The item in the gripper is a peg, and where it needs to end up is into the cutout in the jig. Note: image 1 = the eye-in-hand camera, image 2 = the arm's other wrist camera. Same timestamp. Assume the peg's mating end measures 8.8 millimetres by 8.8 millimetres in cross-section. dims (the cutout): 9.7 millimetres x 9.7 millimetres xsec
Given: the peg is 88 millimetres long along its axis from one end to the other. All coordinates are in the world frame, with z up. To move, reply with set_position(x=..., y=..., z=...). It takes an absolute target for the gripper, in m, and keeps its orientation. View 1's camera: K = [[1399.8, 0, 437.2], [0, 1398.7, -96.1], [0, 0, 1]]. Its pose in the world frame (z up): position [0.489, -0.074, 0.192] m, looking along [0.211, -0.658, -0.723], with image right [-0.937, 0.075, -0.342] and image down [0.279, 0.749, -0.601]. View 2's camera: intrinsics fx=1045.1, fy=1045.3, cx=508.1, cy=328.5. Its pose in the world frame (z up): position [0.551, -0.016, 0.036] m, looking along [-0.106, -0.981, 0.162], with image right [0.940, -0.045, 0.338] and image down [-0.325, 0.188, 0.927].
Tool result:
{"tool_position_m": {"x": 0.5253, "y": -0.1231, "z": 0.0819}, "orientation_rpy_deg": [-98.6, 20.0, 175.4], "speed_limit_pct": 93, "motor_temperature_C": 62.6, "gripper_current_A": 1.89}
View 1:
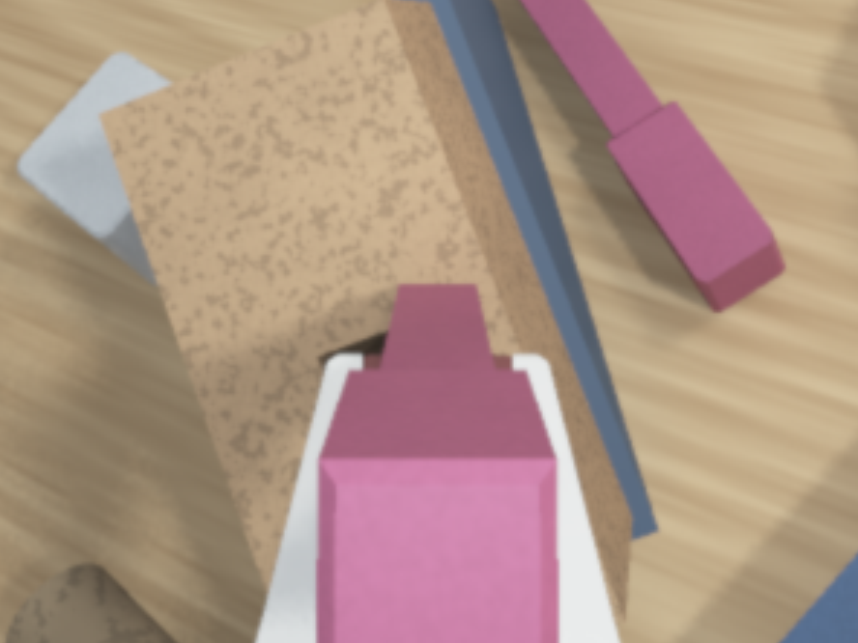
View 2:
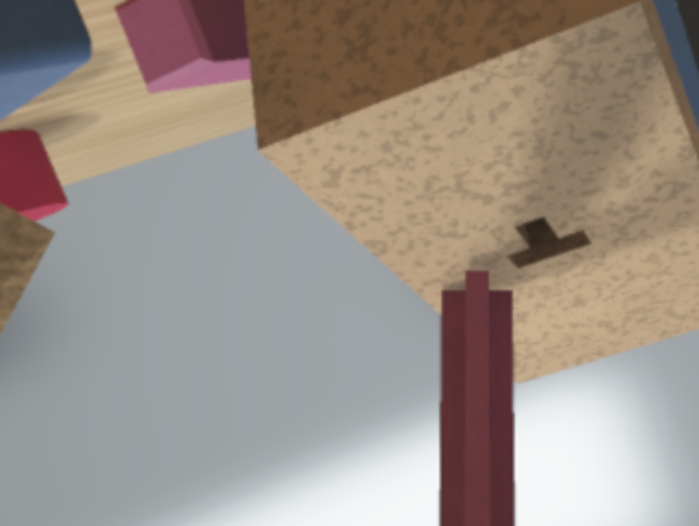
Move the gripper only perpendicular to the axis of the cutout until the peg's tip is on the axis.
set_position(x=0.5347, y=-0.1188, z=0.0798)
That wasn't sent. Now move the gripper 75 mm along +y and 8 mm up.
set_position(x=0.5253, y=-0.0481, z=0.0899)
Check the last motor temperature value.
62.6 C
